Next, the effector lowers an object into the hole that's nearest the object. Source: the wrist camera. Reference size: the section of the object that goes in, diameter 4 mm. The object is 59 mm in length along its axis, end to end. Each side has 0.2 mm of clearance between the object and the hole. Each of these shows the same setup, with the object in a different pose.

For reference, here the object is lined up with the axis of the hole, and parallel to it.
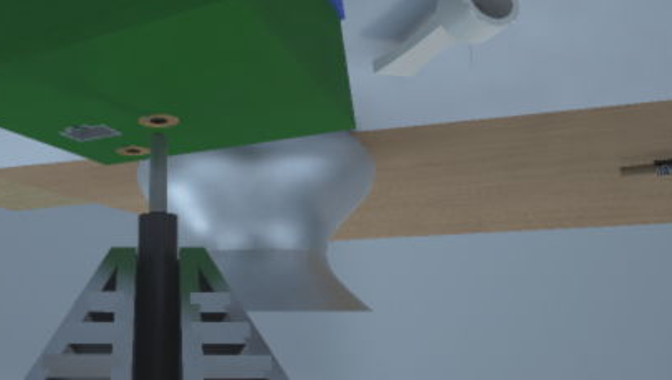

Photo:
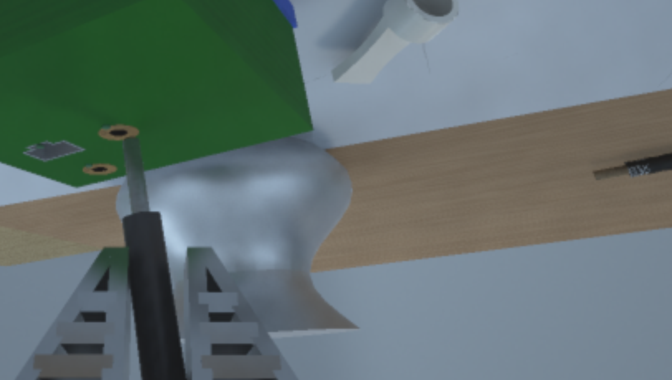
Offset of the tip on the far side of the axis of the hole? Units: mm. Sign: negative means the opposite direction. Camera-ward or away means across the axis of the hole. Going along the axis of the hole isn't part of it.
-0.7
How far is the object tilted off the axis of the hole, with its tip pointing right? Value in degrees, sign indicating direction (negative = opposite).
-6
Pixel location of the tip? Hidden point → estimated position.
[130, 138]
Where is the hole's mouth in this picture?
[118, 132]
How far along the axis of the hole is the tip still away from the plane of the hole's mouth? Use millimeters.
1.9 mm

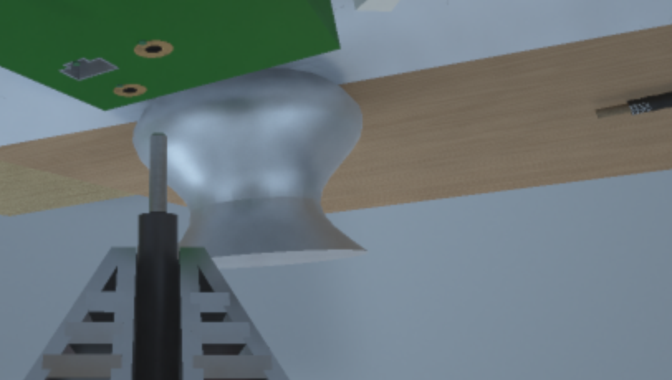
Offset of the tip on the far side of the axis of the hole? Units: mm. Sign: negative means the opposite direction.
1.1
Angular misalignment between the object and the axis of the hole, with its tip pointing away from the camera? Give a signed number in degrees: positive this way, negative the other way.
0
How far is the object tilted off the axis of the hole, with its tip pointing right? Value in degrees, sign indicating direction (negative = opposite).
3
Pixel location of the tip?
[158, 134]
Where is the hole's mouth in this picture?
[153, 49]
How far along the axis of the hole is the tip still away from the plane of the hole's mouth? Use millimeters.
20.9 mm

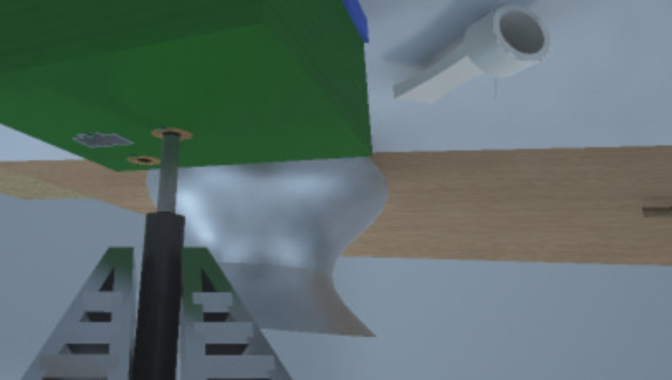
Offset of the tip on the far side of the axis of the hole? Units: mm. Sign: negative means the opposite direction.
0.0
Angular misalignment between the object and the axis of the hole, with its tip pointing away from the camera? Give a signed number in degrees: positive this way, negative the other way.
0
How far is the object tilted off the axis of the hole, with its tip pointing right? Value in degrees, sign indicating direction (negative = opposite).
0
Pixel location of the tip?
[171, 134]
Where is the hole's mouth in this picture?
[171, 134]
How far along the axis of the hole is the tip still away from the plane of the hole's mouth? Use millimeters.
0.2 mm

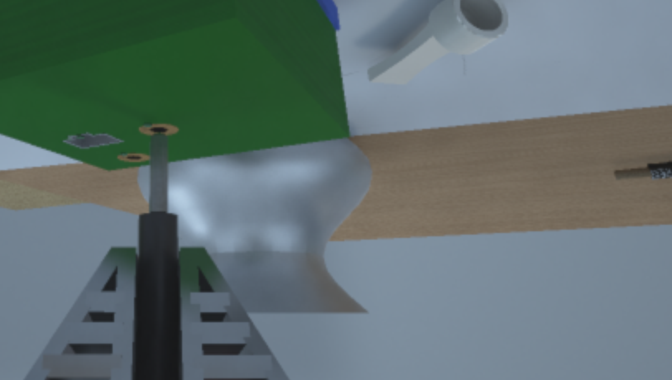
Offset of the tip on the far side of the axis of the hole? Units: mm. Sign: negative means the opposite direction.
-4.8
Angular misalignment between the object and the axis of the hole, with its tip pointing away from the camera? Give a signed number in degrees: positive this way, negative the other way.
0
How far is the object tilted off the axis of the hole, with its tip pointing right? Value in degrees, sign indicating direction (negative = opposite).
0
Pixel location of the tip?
[159, 134]
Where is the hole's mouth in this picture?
[158, 129]
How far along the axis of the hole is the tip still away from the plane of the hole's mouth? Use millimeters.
2.6 mm

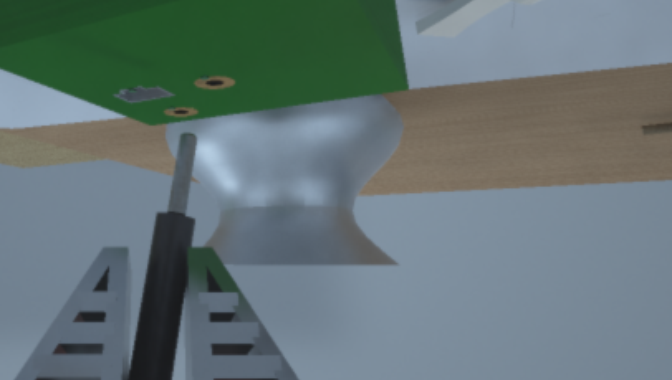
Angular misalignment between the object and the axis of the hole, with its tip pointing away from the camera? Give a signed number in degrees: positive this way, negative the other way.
2
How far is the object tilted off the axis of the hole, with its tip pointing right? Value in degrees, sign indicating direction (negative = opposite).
10
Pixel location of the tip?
[189, 134]
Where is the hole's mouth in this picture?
[214, 82]
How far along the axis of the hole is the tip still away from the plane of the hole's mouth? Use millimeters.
12.2 mm
